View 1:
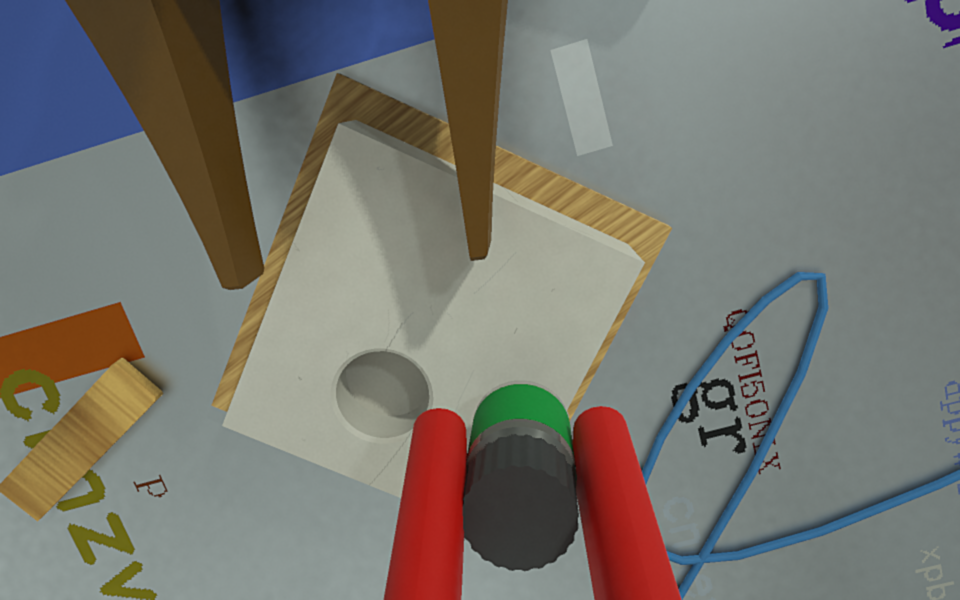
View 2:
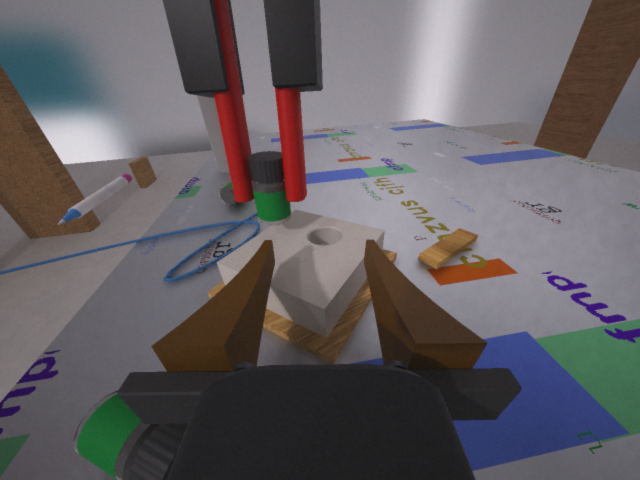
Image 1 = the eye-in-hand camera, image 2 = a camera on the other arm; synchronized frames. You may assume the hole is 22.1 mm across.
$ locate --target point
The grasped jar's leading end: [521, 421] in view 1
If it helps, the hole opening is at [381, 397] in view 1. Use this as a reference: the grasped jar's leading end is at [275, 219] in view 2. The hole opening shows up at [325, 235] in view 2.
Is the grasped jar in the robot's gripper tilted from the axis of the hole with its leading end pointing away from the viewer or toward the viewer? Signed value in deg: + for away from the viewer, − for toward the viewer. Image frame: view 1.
1

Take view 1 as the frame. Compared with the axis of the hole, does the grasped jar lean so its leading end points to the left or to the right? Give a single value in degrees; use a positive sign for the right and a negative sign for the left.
3

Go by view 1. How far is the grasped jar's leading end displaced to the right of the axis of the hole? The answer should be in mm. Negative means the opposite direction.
32.1

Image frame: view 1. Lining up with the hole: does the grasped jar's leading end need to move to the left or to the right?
left

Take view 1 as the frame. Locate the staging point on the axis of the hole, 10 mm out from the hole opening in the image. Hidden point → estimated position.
[375, 415]

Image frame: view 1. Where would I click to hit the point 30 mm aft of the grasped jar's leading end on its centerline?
[519, 490]

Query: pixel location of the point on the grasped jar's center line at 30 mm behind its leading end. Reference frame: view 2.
[268, 173]

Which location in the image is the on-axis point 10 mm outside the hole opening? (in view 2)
[324, 221]

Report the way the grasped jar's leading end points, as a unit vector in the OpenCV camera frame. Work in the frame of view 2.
[0.01, 0.81, 0.58]

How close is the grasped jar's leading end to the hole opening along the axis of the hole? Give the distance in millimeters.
10.8 mm

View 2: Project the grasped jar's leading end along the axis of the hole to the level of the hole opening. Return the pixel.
[277, 233]

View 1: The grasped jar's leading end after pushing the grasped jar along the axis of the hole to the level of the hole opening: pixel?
[519, 401]

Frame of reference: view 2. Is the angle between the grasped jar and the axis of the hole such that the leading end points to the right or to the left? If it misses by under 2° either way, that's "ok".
left

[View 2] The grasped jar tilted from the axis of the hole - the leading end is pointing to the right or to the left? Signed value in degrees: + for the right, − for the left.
-2

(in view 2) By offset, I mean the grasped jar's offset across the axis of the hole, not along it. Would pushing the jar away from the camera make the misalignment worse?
Yes

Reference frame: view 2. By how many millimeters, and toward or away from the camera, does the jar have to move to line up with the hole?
9.1 mm toward the camera.
